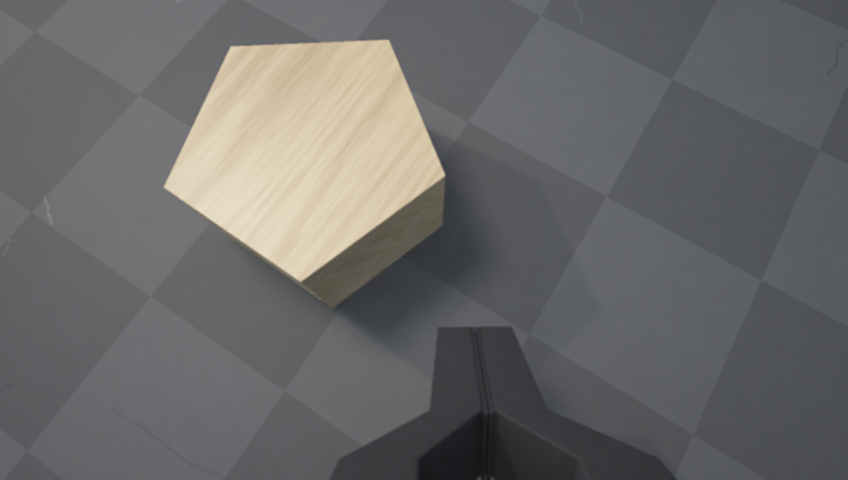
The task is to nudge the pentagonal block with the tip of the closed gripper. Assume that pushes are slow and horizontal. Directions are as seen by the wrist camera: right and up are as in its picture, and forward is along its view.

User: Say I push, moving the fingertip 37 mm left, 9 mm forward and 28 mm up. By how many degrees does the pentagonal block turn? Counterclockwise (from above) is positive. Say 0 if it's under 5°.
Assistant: -18

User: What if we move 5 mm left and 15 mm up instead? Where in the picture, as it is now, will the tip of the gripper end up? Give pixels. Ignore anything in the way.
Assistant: (452, 294)

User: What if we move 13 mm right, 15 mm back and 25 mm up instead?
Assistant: (544, 252)

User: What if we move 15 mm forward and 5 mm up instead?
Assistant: (467, 324)
